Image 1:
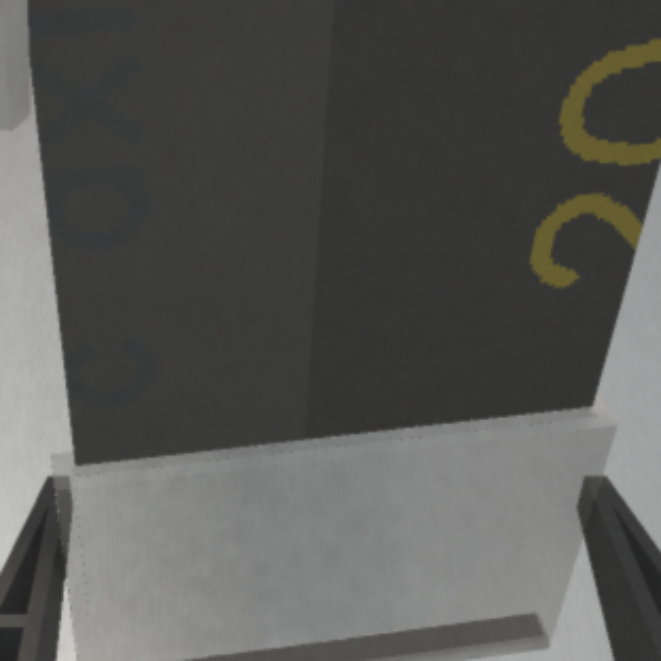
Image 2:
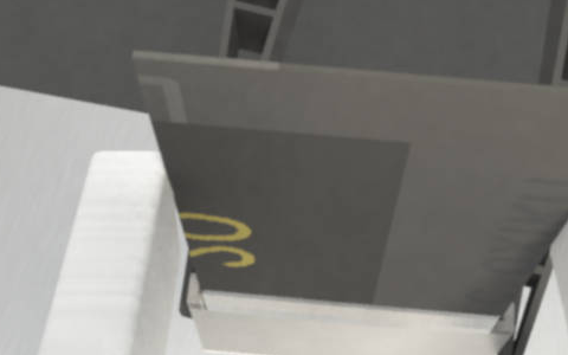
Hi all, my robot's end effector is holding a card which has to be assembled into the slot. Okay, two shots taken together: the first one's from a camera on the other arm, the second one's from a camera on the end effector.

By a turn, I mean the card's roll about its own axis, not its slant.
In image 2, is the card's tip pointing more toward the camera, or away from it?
away
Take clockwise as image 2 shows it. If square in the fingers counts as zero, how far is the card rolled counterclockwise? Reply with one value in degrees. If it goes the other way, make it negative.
-5
